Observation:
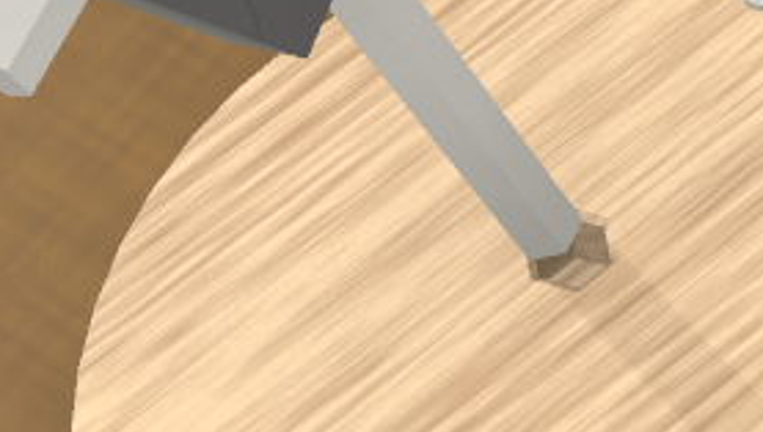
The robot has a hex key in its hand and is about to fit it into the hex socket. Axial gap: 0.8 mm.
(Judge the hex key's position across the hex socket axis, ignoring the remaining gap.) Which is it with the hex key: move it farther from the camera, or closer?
Move it closer to the camera, 2.3 mm.

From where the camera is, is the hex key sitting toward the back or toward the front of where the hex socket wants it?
back

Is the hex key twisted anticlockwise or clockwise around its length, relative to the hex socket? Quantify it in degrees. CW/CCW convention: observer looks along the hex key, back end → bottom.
anticlockwise, 22 deg

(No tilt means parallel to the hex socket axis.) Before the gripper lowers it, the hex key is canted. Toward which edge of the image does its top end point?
Left

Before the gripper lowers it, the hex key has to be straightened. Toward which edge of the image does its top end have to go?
Right
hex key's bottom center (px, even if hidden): [548, 229]
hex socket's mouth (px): [570, 248]
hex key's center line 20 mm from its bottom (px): [474, 133]
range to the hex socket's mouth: 31.9 cm
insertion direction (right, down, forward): [0.03, 0.49, 0.87]
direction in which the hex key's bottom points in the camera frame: [0.23, 0.43, 0.87]
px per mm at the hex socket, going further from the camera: 8.9
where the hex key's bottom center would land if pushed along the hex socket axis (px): [549, 233]
